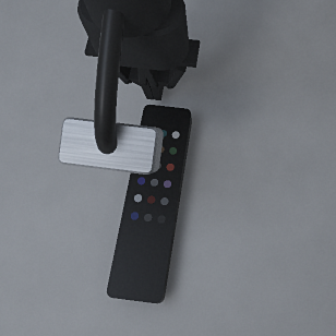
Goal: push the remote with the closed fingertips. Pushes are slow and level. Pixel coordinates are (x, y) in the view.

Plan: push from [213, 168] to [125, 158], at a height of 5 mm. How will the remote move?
It slides, and turns counterclockwise by about 40° (seen from above).
